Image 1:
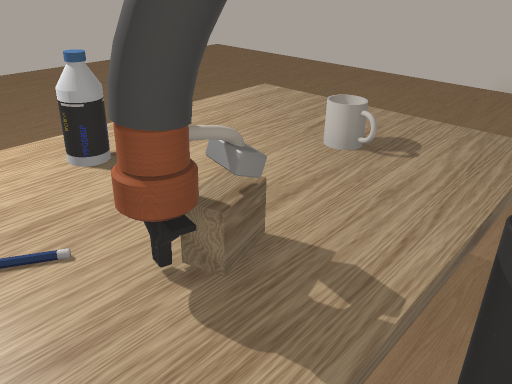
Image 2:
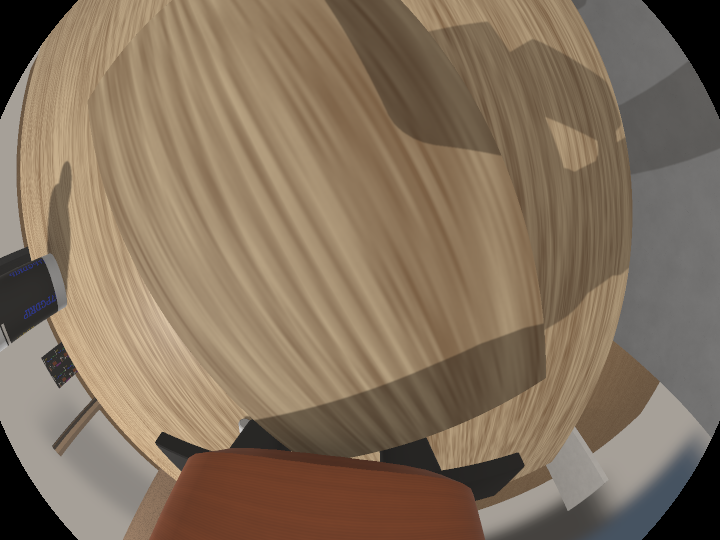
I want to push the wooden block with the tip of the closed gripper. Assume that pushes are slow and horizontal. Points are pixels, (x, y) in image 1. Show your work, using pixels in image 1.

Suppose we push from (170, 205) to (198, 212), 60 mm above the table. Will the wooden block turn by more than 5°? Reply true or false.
Center of mass: (225, 219)
Looking along the push, its line passes 37 mm right of the center of mass.
Pushing on the right turns it counterclockwise.
Answer: true
